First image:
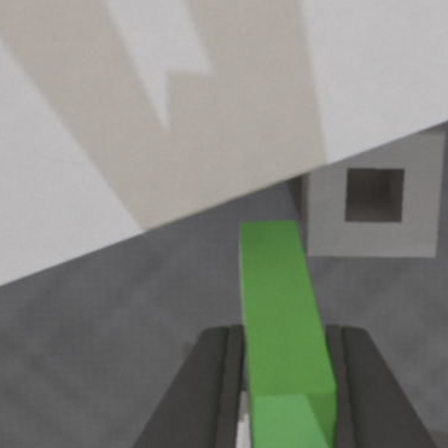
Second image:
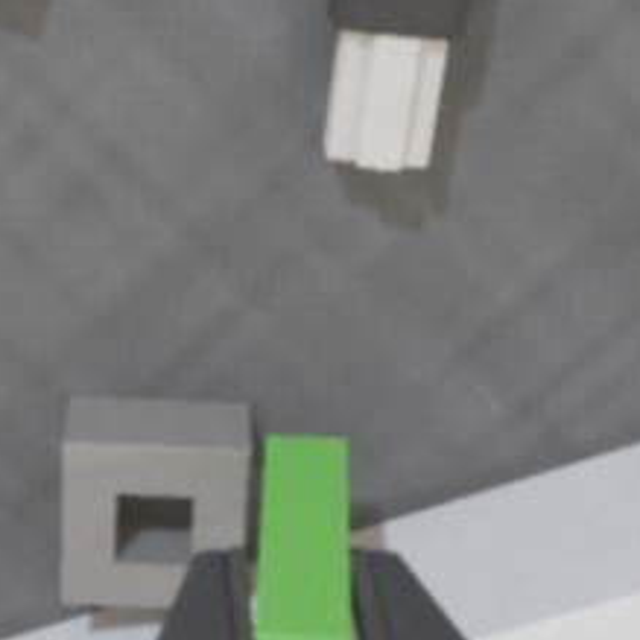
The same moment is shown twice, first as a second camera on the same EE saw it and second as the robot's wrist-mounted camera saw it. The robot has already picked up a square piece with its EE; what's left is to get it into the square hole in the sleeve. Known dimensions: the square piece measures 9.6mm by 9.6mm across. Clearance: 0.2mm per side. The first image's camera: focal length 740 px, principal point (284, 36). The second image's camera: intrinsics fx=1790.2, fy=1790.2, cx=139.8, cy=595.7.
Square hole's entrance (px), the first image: (374, 195)
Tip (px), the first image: (266, 246)
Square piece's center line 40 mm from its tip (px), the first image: (288, 393)
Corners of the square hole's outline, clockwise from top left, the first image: (347, 167), (405, 168), (401, 223), (344, 222)
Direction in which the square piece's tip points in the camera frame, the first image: [-0.09, -0.17, 0.98]
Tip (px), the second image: (304, 470)
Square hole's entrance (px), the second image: (153, 530)
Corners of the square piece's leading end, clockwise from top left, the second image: (267, 434), (346, 437), (341, 506), (264, 503)
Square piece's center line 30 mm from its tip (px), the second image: (301, 595)
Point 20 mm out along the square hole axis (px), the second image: (149, 610)
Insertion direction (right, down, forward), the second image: [0.03, -0.50, 0.86]
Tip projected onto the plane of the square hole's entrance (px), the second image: (304, 469)
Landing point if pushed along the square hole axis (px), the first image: (266, 245)
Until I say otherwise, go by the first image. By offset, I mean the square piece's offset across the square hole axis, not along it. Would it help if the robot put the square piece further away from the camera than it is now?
No
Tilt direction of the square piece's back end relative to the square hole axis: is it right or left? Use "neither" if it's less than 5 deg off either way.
neither
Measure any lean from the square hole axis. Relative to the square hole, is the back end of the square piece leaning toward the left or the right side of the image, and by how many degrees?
Toward the right side, 3 degrees
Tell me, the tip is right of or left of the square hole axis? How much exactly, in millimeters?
Left, 20.1 mm
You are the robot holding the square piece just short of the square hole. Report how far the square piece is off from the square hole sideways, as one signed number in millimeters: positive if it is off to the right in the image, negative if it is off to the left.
-20.1 mm
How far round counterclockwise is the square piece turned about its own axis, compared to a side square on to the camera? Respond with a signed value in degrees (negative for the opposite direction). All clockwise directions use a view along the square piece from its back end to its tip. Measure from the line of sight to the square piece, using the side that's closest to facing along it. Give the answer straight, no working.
-7
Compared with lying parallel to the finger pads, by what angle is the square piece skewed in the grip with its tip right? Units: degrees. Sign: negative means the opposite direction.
-5
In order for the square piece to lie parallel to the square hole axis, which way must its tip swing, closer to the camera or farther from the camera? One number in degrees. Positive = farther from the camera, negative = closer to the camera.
0
